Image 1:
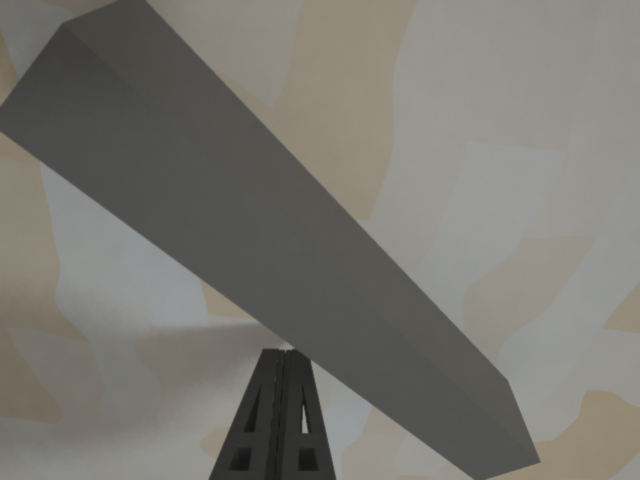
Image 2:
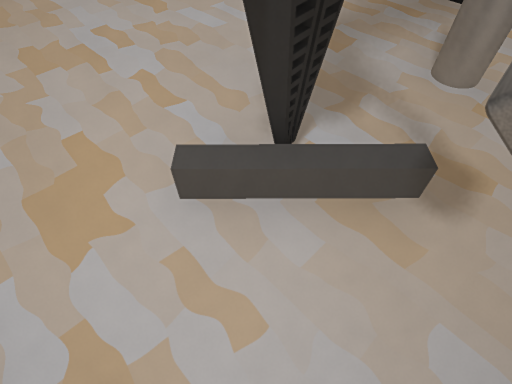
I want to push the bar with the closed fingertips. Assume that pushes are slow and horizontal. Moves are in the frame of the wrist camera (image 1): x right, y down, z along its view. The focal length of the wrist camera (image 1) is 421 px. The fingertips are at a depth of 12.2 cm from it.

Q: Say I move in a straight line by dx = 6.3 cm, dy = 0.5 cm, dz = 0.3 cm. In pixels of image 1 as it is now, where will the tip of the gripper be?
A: [497, 371]

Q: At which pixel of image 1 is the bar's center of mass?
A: [354, 304]

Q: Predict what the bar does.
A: It slides, and turns counterclockwise by about 20° (seen from above).
